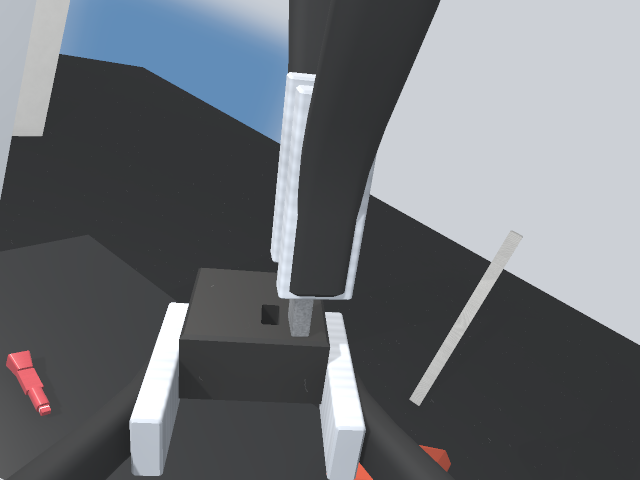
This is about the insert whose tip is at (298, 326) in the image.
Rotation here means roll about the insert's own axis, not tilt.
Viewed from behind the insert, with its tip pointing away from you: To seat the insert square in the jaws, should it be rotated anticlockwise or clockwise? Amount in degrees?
0.0°
